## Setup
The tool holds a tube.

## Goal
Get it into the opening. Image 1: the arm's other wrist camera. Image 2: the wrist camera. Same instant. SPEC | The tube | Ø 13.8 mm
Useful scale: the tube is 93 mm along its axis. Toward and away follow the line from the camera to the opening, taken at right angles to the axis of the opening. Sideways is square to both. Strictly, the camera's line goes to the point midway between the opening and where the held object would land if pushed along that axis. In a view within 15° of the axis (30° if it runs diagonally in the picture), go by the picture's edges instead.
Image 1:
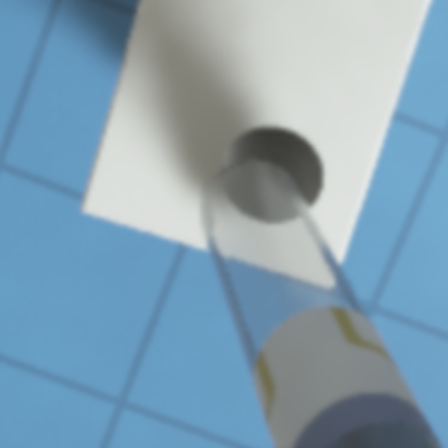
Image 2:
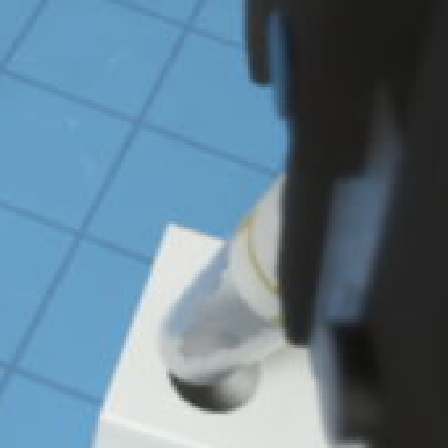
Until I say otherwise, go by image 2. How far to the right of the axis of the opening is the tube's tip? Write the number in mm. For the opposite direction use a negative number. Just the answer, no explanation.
-3.4
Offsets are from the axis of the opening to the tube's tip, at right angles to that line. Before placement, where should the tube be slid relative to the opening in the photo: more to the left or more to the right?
It should be slid more to the right.
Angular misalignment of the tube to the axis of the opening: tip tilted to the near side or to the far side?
far side
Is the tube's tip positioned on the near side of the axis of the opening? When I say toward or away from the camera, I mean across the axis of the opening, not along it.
no
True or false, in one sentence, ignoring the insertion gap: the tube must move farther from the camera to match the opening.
False, it must not move farther from the camera.
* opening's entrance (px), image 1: x=272, y=175
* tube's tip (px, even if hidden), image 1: x=249, y=207
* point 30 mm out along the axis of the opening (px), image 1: x=235, y=274
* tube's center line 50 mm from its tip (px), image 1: x=328, y=386
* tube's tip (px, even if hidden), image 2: x=200, y=340
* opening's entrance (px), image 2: x=214, y=370
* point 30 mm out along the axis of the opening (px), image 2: x=256, y=263
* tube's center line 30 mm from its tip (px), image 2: x=253, y=296
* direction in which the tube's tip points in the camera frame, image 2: [-0.20, 0.22, 0.95]
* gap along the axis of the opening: 4.7 mm
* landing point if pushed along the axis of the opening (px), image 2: x=195, y=354
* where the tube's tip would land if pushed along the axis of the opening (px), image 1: x=254, y=193
